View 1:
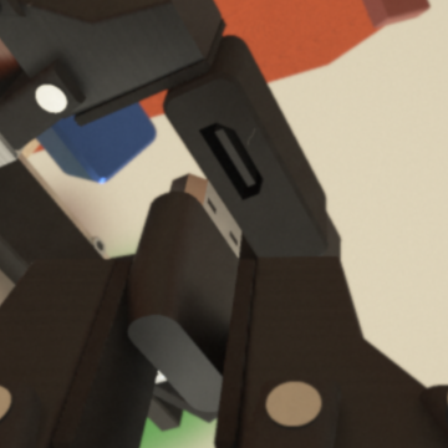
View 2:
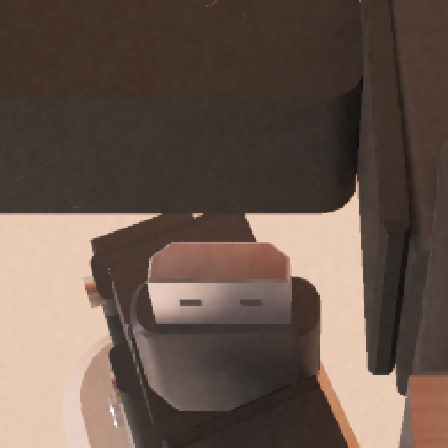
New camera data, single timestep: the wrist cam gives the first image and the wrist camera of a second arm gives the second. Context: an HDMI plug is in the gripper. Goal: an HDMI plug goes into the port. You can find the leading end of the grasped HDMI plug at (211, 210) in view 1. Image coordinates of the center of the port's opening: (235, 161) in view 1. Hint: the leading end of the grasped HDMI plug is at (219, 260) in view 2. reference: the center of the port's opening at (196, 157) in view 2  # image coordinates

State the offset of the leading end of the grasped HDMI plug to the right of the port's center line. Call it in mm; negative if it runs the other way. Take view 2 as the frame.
1.0
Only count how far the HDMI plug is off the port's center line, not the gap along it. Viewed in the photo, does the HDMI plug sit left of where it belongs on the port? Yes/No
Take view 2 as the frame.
No
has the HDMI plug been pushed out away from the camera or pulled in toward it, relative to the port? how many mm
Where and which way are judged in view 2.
pulled in toward the camera, 2.0 mm
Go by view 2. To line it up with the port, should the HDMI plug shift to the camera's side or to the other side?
the other side
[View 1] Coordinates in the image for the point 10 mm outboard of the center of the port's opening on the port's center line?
(229, 195)
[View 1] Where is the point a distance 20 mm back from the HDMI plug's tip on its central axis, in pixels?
(195, 304)
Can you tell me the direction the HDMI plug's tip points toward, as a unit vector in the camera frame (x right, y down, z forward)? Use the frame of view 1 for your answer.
[-0.03, -0.63, 0.78]
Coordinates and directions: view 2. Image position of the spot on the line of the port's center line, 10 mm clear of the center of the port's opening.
(204, 218)
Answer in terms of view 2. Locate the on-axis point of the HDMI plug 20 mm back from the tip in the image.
(230, 350)
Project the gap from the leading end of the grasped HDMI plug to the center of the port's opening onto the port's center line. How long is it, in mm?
14.7 mm
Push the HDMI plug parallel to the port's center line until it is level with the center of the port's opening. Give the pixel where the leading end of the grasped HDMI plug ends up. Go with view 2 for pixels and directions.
(209, 173)
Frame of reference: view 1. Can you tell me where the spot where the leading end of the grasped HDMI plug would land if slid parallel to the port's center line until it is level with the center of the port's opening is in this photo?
(221, 158)
